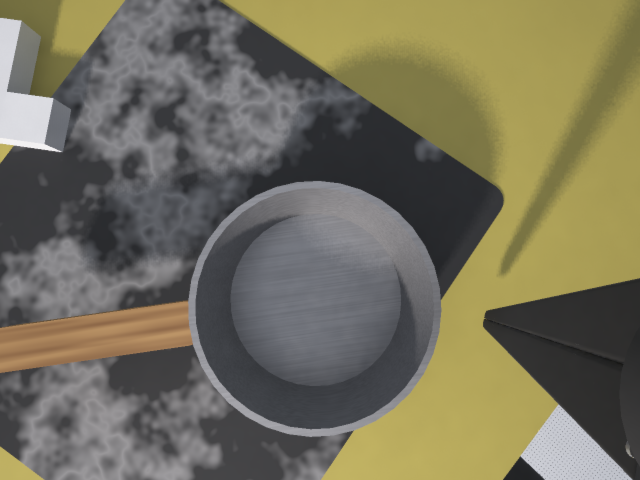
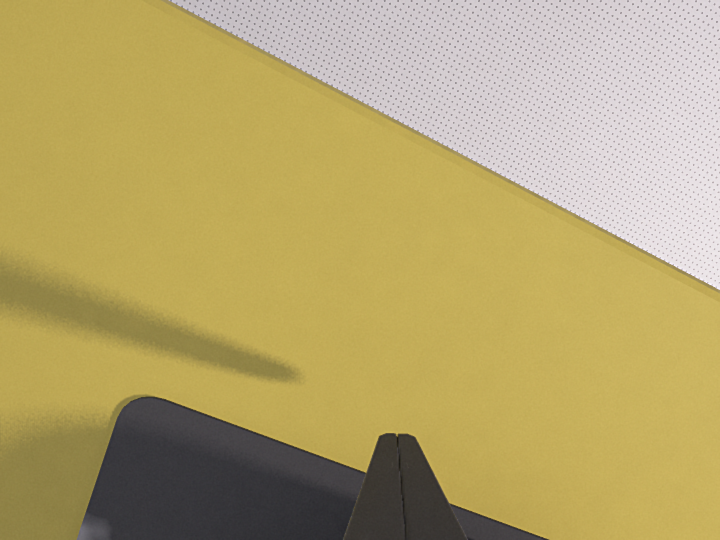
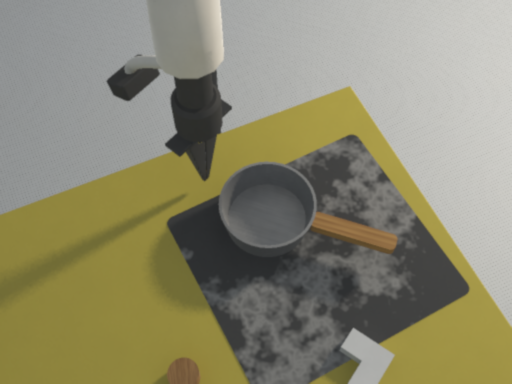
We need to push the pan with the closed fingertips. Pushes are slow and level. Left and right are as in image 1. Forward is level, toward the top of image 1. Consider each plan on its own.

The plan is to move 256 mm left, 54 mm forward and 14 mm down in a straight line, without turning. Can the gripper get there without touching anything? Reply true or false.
false

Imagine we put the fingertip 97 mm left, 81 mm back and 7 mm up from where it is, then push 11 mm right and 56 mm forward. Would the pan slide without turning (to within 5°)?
No

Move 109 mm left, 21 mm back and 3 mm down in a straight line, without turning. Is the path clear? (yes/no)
no
